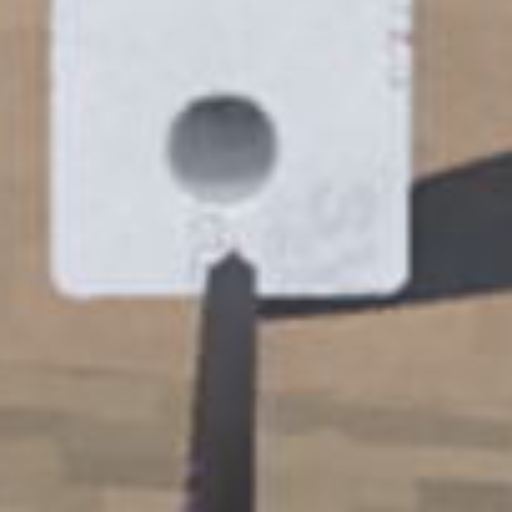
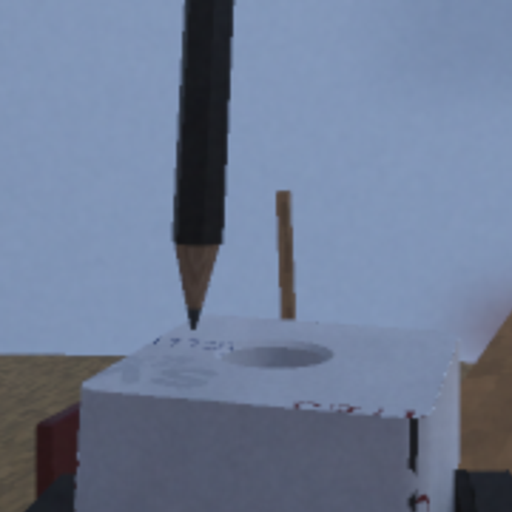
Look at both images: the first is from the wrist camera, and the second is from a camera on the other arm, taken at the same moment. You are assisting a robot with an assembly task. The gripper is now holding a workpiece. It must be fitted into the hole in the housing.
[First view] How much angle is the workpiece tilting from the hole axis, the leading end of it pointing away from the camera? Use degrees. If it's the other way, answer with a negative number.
0
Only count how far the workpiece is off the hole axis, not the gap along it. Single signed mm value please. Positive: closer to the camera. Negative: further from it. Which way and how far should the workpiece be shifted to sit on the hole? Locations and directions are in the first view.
12
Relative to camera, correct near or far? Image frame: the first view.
Near
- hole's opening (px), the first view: (222, 152)
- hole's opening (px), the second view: (274, 353)
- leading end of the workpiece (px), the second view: (193, 329)
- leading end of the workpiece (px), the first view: (234, 247)
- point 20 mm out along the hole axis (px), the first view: (218, 202)
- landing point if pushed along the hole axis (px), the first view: (234, 239)
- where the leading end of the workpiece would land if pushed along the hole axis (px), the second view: (192, 349)
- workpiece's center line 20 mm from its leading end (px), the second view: (200, 187)
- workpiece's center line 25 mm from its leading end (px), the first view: (229, 323)
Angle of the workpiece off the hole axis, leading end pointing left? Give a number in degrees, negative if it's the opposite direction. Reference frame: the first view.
0
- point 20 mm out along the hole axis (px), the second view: (279, 210)
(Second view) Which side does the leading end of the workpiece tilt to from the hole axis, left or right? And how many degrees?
0°
